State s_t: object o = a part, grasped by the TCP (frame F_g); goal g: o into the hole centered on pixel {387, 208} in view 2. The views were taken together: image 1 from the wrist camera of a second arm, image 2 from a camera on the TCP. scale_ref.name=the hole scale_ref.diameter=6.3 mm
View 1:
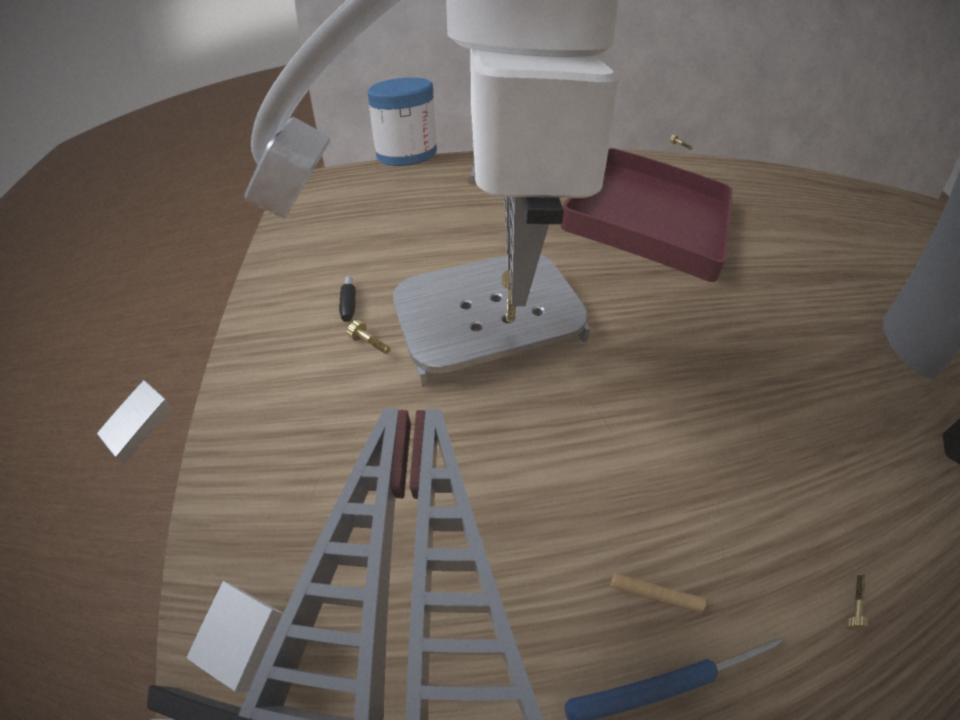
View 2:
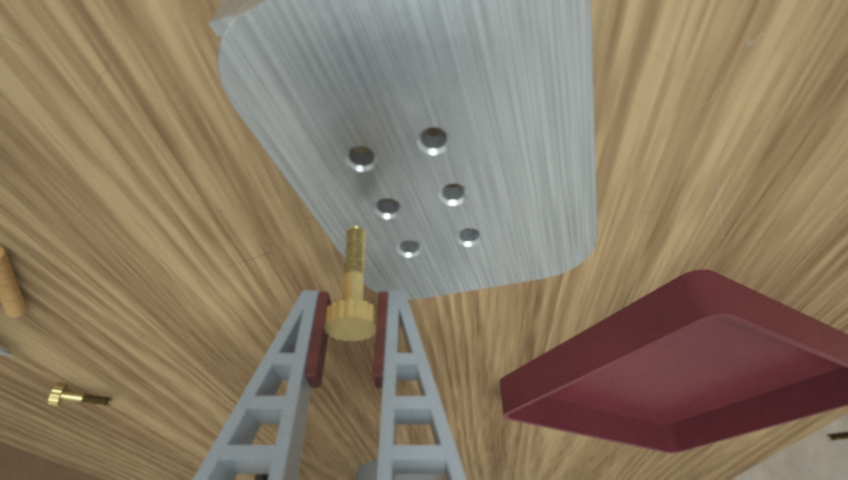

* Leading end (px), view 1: (510, 318)
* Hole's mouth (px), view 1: (507, 318)
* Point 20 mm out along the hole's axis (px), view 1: (509, 291)
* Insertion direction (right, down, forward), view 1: [0.01, 0.64, 0.77]
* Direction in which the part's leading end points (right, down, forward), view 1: [-0.01, 0.67, 0.74]
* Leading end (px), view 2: (356, 231)
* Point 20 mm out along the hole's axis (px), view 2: (383, 268)
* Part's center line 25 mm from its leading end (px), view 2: (351, 315)
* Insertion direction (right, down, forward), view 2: [0.00, -0.77, 0.64]
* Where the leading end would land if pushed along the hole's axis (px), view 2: (358, 210)
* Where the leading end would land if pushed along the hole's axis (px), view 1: (510, 328)
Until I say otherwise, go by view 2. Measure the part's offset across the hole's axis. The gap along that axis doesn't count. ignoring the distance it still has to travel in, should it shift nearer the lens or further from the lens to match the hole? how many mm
nearer the lens, 2 mm
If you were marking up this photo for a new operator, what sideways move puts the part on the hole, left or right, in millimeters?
Right, 8 mm
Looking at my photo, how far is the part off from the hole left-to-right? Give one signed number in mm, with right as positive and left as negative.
-8 mm
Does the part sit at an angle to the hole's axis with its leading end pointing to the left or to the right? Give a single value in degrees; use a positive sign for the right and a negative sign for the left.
-3
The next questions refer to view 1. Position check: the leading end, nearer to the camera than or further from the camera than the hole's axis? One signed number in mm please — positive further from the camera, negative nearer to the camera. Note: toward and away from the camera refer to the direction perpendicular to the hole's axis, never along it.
-8
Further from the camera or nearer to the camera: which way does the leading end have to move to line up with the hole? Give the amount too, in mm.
Further, 8 mm
